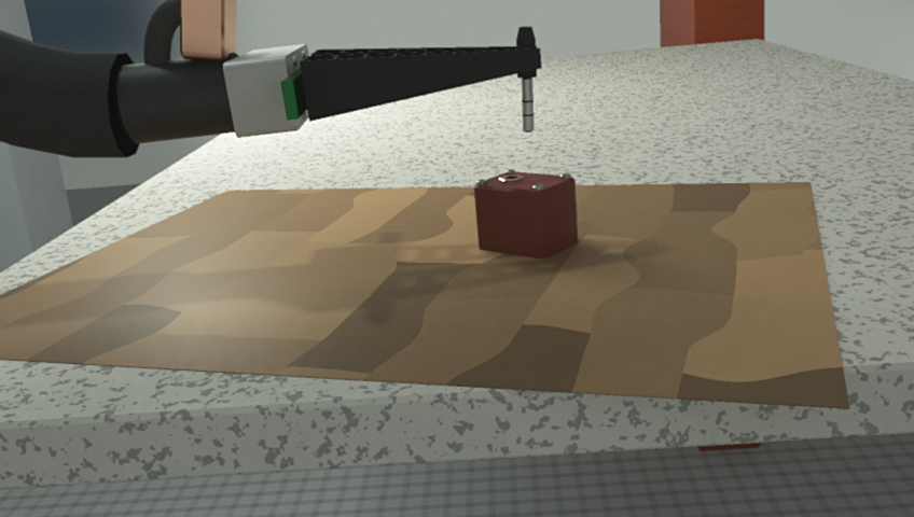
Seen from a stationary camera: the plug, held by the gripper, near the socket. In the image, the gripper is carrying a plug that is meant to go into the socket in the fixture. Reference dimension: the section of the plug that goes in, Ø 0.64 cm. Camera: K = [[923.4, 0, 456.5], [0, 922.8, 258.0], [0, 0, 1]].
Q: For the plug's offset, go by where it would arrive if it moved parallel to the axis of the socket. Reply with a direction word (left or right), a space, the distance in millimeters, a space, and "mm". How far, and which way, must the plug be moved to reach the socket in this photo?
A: left 11 mm

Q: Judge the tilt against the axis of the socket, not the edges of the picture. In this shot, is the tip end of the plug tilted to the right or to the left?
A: It's tilted to the left.

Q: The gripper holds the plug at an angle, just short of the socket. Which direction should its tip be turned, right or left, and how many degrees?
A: Right, 2 degrees

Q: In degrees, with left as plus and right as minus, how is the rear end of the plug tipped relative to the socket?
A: -2°
